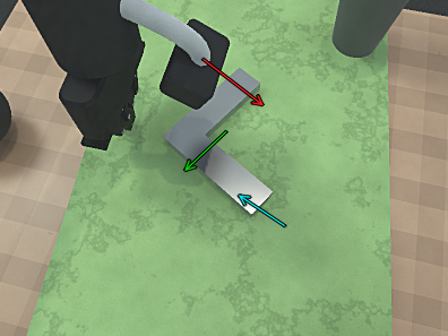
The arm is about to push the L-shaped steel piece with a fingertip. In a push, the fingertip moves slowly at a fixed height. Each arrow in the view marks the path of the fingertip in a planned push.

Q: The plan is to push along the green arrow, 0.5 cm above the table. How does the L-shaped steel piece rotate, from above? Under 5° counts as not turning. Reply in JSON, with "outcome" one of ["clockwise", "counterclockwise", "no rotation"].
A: {"outcome": "no rotation"}
